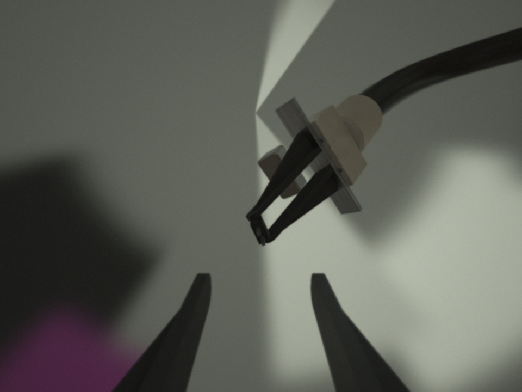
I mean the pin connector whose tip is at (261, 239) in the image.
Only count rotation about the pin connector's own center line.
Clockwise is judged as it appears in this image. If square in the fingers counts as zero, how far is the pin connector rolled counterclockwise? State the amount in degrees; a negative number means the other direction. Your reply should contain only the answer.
-11
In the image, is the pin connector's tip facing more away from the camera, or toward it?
Toward
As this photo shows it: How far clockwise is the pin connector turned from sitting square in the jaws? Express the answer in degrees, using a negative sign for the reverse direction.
11
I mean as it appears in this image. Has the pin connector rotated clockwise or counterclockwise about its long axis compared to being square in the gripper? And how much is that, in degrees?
Clockwise, 11°
